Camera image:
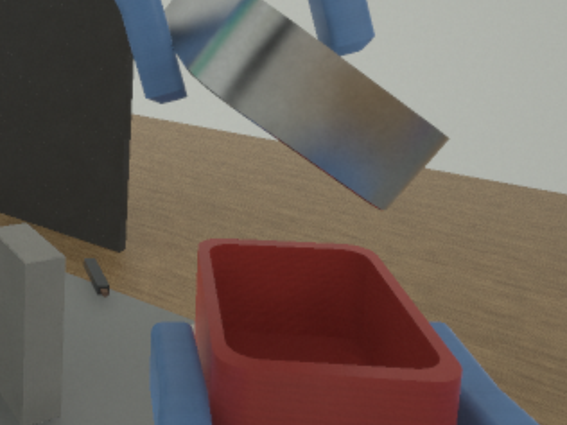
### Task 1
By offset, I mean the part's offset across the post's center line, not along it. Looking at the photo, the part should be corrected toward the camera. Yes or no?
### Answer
Yes

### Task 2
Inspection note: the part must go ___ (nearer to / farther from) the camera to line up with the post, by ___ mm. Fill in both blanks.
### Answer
Nearer to, 12 mm

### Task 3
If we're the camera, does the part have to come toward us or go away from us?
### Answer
toward us

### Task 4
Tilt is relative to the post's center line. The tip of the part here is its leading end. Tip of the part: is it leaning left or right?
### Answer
Left.

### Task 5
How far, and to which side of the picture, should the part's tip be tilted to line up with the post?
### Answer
34° to the right

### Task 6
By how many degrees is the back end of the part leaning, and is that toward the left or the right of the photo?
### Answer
34°, toward the right.

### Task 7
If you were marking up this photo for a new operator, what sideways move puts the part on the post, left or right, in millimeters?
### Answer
Right, 11 mm

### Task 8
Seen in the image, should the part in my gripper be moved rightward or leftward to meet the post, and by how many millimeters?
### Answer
Rightward, 11 mm

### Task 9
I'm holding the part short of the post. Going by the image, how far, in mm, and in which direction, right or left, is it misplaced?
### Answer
11 mm, left
